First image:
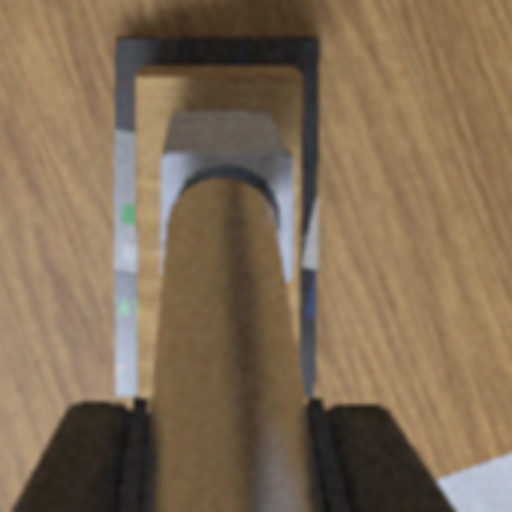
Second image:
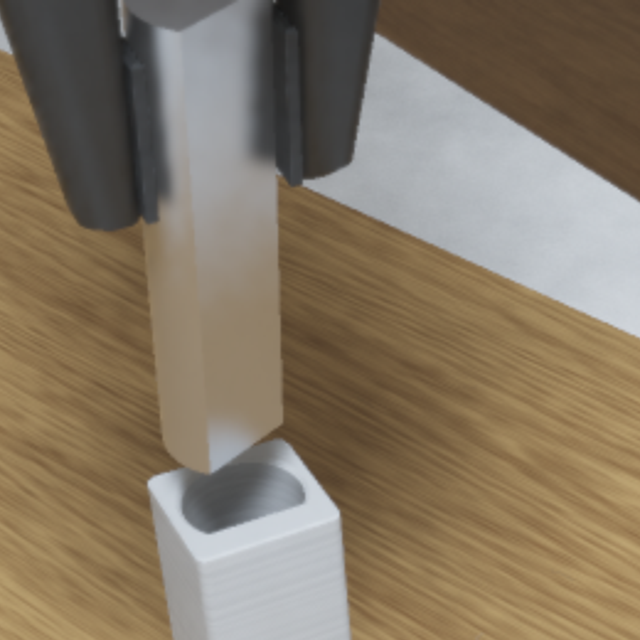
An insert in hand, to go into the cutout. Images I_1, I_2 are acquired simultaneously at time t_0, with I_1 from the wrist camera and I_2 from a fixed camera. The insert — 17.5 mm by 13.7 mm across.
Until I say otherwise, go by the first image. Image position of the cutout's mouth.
(226, 218)
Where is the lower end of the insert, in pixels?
(221, 230)
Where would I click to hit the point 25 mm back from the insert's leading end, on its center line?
(224, 314)
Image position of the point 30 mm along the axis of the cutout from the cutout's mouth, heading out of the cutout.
(234, 273)
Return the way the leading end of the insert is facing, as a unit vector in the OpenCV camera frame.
[0.02, -0.27, 0.96]
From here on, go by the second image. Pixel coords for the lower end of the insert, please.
(223, 430)
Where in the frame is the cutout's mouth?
(242, 496)
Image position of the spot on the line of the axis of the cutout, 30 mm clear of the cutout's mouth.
(221, 325)
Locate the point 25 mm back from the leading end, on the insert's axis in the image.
(215, 302)
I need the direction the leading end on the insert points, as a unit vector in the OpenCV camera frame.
[-0.08, 0.64, 0.76]
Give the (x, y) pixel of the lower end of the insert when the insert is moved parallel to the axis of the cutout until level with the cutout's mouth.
(231, 494)
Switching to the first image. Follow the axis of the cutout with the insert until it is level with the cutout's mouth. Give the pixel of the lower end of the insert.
(219, 211)
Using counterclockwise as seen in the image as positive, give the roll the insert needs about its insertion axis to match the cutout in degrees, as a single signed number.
-21
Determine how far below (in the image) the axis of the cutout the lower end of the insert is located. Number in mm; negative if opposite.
-1.2
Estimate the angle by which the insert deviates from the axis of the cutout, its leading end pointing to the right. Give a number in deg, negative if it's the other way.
1
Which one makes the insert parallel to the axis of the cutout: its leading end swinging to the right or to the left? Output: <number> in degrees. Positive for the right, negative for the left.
-1
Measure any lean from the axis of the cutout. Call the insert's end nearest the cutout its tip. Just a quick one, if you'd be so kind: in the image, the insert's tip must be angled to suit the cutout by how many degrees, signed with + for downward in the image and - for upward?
+11°
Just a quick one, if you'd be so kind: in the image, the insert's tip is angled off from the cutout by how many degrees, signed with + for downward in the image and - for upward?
-11°
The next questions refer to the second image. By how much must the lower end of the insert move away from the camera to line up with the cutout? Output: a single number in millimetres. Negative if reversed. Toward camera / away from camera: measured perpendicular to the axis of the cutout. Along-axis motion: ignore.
-0.7
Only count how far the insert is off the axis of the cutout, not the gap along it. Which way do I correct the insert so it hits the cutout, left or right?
right
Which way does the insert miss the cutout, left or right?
left
